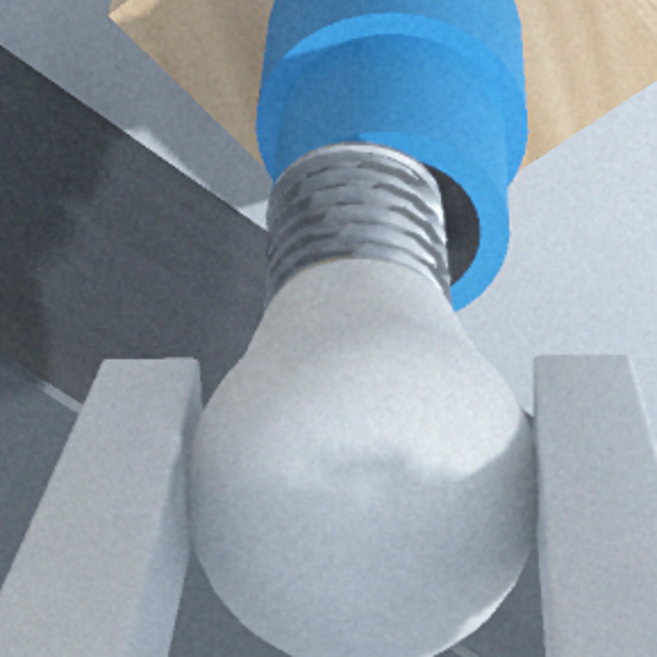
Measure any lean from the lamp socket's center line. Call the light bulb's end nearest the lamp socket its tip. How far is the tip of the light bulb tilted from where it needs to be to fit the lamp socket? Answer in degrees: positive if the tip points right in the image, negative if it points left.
-3°
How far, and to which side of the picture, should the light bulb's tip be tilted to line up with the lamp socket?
3° to the right
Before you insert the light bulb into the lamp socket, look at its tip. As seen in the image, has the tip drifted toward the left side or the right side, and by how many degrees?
The left side, 3 degrees
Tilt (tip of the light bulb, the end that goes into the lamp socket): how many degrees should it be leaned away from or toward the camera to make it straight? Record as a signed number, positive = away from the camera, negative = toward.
5°
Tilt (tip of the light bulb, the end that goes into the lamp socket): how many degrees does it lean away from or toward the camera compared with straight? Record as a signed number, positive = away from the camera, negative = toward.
-5°
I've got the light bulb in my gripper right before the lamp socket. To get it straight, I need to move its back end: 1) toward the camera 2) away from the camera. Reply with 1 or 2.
1
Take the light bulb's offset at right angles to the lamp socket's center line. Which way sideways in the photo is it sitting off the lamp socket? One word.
left
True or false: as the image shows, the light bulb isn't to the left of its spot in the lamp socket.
False
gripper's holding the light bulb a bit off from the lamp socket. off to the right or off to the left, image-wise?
to the left
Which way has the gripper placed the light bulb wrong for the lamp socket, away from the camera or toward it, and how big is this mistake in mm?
Toward the camera, 5.0 mm.
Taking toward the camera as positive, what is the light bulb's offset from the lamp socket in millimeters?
5.0 mm
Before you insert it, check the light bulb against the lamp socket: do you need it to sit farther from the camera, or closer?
Farther
